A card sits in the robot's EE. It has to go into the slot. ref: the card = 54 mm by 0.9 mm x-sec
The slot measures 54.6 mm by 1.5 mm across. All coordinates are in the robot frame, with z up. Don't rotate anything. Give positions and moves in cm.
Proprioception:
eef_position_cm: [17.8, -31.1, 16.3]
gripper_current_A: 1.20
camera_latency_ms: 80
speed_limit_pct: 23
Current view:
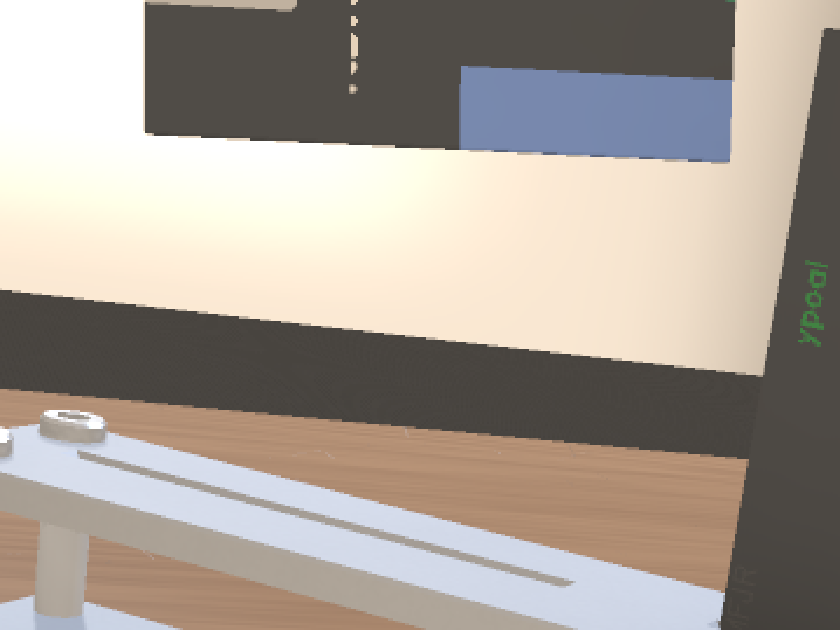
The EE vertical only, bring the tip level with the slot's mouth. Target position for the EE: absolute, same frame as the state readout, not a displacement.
[17.8, -31.1, 12.7]
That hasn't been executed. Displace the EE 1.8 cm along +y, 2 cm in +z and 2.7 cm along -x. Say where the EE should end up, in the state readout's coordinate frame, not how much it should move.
[15.1, -29.3, 18.3]
